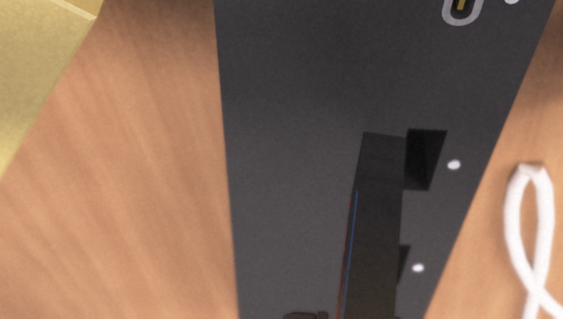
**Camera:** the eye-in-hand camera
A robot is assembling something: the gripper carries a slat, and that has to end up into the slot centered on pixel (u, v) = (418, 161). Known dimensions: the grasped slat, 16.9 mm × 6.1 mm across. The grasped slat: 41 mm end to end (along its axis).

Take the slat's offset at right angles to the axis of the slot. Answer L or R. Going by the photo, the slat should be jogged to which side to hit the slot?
R
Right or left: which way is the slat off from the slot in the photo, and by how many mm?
Left, 6.9 mm
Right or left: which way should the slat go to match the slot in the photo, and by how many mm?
Right, 6.9 mm
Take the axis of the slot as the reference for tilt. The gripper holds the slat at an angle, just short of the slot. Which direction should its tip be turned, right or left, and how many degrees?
Left, 5.9 degrees
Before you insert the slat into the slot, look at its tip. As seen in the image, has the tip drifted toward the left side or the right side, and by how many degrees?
The right side, 5.9 degrees
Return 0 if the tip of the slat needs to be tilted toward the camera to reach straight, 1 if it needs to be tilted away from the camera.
0
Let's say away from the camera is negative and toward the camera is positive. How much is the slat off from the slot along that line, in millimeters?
+12.5 mm
